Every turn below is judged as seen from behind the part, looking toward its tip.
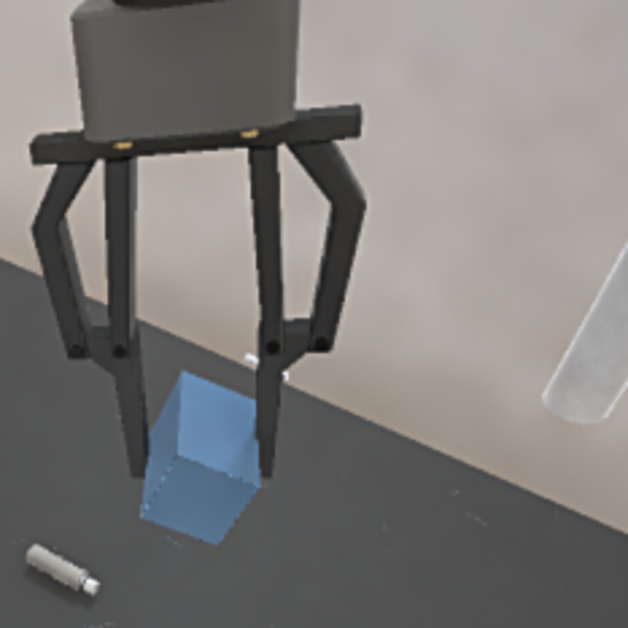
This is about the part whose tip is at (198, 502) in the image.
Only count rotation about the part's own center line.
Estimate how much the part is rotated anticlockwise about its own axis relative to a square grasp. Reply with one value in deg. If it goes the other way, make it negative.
28
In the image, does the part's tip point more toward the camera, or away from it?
Toward
